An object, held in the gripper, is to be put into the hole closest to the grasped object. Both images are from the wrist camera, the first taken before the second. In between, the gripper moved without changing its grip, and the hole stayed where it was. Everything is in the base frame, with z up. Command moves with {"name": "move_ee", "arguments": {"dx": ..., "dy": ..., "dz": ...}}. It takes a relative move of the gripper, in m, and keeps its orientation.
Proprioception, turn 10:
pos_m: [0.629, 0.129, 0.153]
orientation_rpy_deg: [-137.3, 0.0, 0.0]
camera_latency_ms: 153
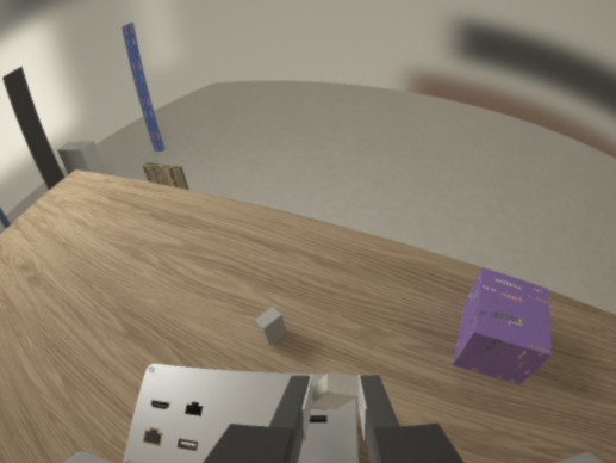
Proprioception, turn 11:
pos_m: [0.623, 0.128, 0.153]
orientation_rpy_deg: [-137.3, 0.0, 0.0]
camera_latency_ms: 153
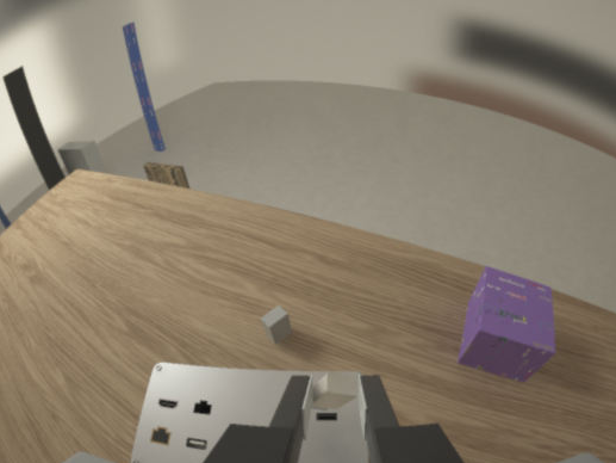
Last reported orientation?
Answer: [-137.3, 0.0, 0.0]
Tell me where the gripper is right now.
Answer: [0.623, 0.128, 0.153]
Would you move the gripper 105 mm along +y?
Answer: {"name": "move_ee", "arguments": {"dx": 0.000, "dy": 0.105, "dz": 0.000}}
